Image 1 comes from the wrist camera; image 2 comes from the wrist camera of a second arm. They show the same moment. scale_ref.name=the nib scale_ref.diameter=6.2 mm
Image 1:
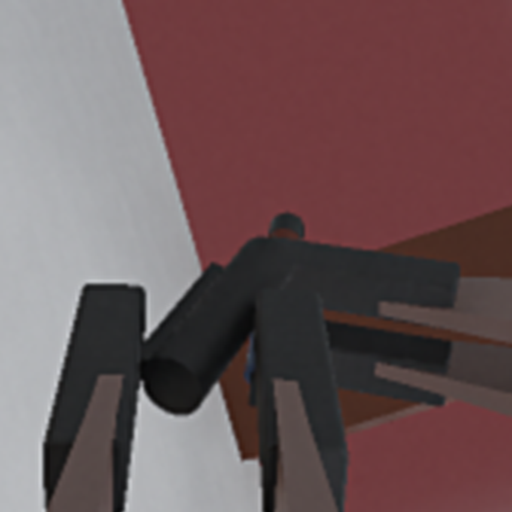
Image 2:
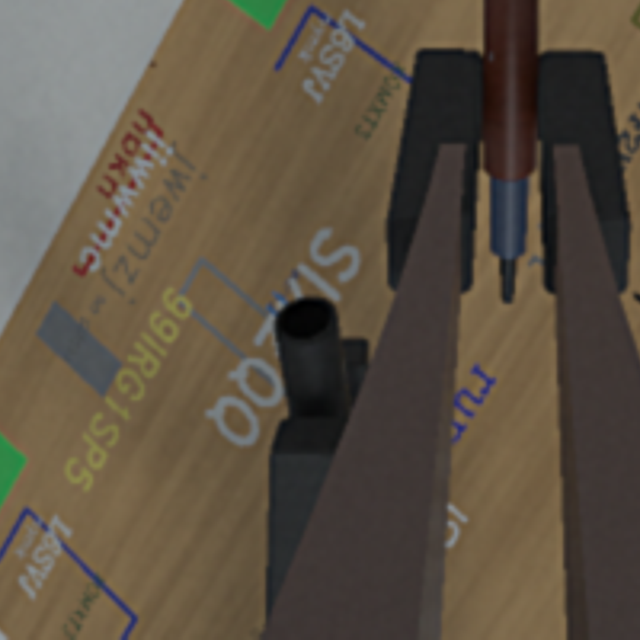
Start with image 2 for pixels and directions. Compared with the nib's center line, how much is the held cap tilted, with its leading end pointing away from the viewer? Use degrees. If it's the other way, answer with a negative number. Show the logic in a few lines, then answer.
Leading end at (305, 319)
20 mm back along its center line: (319, 409)
If it were straight, that would be at (308, 435)
The difference has a component of 21.8 px away from the viewer
At about 4.22 px/mm, that's 21.8 / 4.22 = 5.2 mm
Its tail end leans asin(5.2 / 20) = 15° that way, so its leading end points toward the viewer
=> -15
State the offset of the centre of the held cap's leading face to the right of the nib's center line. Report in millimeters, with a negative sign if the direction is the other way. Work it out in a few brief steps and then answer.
Leading end at (305, 319), nib at (507, 300)
Gap along the axis ≈ 2.1 mm
Pushed straight on, it lands at (305, 306)
Its miss has a component of 202.4 px to the left
Scale that way ≈ 6.55 px/mm
Offset = 202.4 / 6.55 = 30.9 mm
=> -30.9
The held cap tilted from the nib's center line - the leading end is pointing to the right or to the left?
left
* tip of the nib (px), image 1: (253, 403)
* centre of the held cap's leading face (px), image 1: (267, 261)
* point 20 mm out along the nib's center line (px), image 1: (239, 474)
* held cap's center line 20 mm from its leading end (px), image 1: (220, 322)
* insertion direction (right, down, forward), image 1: [0.15, -0.35, 0.92]
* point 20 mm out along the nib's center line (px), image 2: (506, 416)
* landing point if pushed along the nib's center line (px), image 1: (268, 255)
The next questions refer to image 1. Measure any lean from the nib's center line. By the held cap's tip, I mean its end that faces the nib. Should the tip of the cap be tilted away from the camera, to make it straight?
Yes
